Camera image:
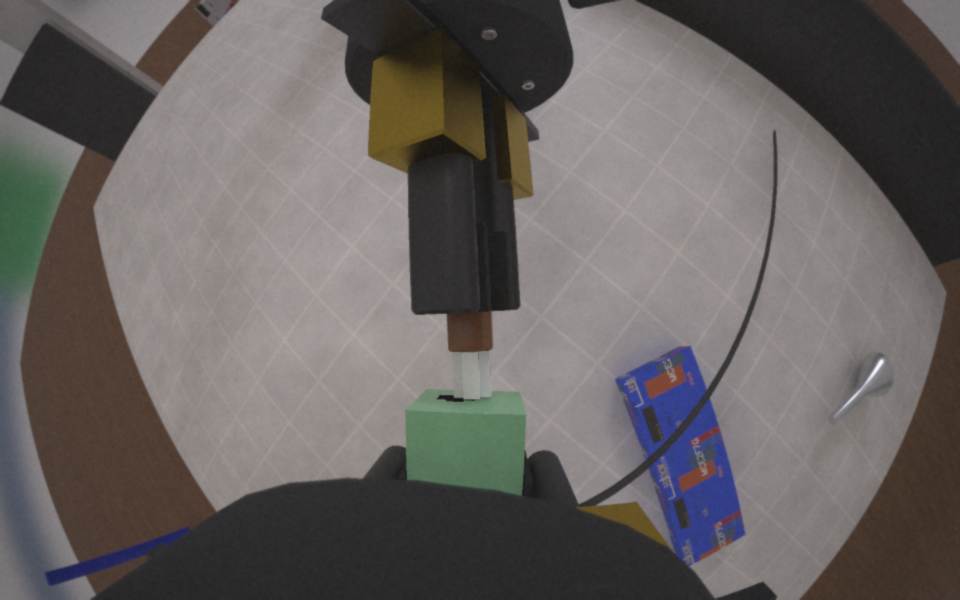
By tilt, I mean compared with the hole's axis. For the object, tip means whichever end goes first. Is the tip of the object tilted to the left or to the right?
The tip is tilted to the right.
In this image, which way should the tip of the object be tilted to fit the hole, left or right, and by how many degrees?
Left, 3 degrees
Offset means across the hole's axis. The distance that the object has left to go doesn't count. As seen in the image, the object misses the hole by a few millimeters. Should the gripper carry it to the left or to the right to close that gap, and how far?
To the left, 5.4 mm
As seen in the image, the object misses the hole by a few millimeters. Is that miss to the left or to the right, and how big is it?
To the right, 5.4 mm
